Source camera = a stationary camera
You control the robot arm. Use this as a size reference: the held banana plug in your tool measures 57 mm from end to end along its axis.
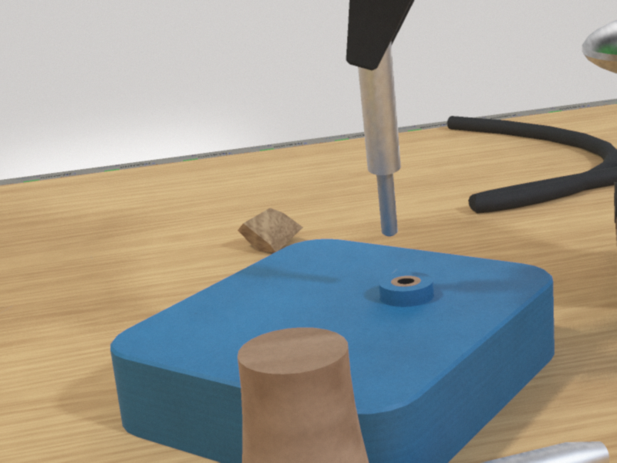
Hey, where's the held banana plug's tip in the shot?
(389, 233)
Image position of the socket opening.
(405, 281)
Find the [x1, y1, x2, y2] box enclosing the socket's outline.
[397, 278, 414, 284]
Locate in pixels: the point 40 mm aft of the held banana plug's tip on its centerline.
(376, 80)
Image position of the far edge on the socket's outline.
(405, 278)
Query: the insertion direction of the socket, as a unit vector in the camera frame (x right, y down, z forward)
[0.09, 0.95, 0.30]
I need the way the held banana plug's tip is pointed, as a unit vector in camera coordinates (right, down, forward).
[0.11, 0.86, 0.49]
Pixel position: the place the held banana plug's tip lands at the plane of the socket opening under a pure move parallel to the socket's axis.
(392, 277)
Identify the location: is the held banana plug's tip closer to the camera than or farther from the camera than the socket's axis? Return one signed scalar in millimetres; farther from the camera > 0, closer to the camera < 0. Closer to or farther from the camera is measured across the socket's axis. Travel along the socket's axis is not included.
3.3
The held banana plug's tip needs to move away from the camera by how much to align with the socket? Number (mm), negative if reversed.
-3.3
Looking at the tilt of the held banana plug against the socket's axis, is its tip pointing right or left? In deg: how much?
right, 1 degree
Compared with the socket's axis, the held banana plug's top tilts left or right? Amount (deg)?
left, 1 degree
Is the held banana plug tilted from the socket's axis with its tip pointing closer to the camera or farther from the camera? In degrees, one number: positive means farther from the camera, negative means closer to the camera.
12
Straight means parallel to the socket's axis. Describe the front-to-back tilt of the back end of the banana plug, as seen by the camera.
Leaning toward the camera
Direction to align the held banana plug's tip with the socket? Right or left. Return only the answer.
right
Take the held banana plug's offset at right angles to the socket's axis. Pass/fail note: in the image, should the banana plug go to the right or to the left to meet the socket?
To the right
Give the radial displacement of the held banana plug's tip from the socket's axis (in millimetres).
4.5 mm
